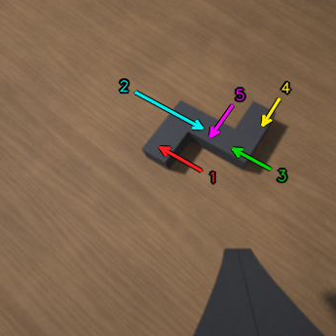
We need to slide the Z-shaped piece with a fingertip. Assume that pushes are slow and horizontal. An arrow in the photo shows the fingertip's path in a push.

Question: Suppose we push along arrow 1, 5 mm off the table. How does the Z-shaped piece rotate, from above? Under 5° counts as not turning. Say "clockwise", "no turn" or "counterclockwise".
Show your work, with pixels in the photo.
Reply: The push goes from (200, 170) to (160, 147).
In the photo, it goes mostly left.
The center of mass is at (211, 135).
The push's line passes below the center of mass.
Pushing left, below the center of mass, turns it clockwise.
Answer: clockwise
